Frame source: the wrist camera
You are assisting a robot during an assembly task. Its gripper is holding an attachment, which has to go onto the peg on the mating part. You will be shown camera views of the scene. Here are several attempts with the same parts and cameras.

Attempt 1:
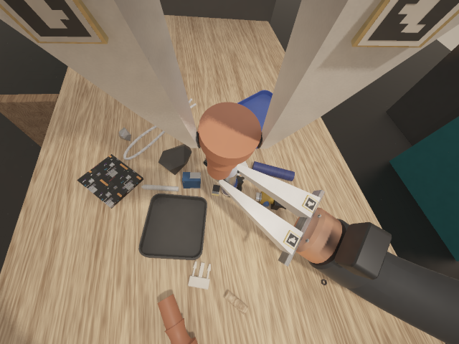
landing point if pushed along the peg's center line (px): (219, 171)
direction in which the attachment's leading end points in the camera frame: [-0.14, 0.30, 0.94]

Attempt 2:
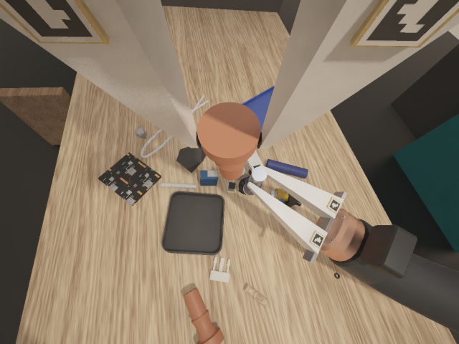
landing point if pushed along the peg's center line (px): (231, 173)
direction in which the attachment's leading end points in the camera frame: [0.03, 0.30, 0.95]

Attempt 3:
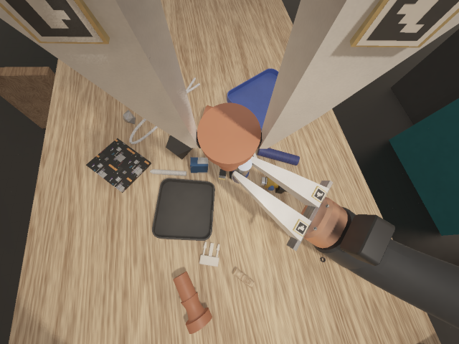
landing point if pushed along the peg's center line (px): (228, 162)
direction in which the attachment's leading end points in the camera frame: [0.00, 0.15, 0.99]

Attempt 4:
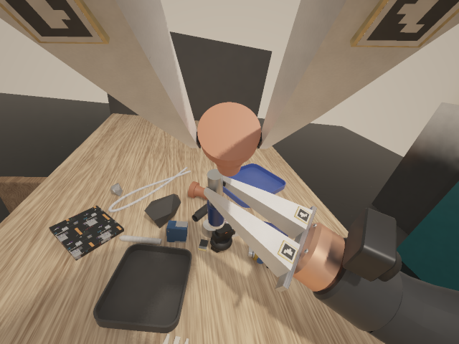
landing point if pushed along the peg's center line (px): (228, 174)
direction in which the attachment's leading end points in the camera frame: [-0.01, 0.24, 0.97]

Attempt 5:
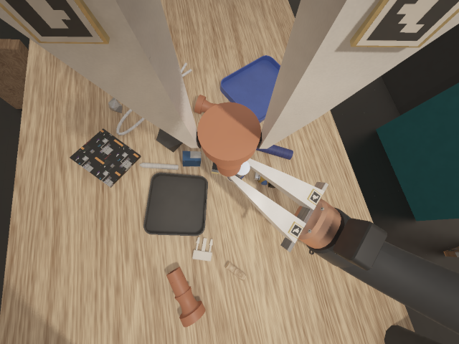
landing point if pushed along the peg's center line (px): (228, 166)
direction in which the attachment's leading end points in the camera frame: [-0.01, 0.24, 0.97]

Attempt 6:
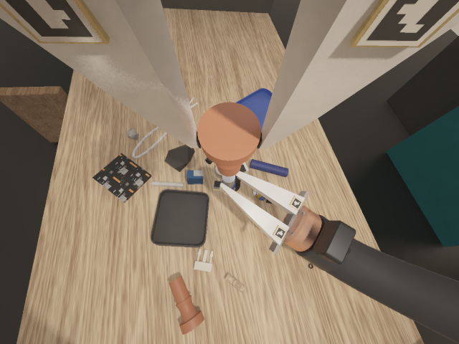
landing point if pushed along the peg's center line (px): (228, 176)
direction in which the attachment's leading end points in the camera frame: [-0.01, 0.24, 0.97]

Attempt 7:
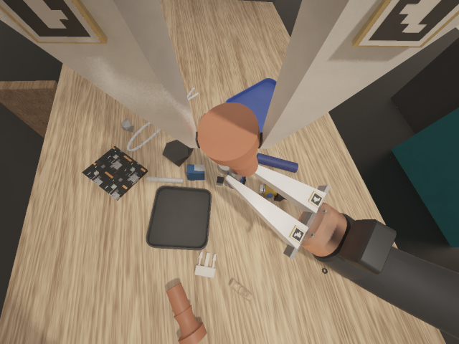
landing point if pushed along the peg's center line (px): (245, 167)
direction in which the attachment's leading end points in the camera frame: [0.23, 0.24, 0.94]

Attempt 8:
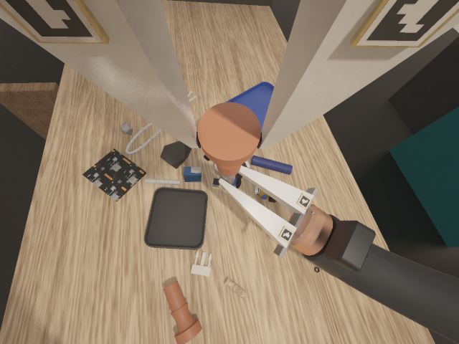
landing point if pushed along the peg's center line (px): (228, 170)
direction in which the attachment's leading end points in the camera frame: [-0.01, 0.24, 0.97]
